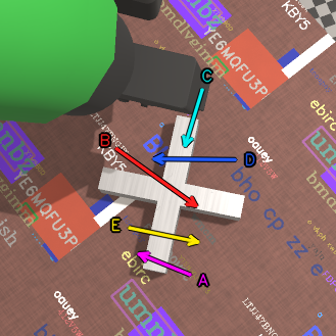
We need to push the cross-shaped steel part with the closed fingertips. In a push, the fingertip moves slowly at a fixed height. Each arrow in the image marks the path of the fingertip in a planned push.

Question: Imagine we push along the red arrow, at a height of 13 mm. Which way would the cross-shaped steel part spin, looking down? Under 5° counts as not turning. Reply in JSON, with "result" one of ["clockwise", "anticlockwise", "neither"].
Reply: {"result": "clockwise"}
